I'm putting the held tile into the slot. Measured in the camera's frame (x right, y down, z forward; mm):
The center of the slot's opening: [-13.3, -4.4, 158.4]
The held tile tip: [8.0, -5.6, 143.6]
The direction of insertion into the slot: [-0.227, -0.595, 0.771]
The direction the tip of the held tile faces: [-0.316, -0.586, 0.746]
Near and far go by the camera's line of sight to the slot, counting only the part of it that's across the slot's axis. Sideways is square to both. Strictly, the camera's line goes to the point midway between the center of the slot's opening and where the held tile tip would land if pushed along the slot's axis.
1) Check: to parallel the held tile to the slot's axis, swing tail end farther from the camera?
no

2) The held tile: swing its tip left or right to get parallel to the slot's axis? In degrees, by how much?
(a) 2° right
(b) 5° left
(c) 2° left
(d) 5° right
d

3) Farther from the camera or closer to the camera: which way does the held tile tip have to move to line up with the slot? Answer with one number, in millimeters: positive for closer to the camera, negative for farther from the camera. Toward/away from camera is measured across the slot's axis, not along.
-4.6

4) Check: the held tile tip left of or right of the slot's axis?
right
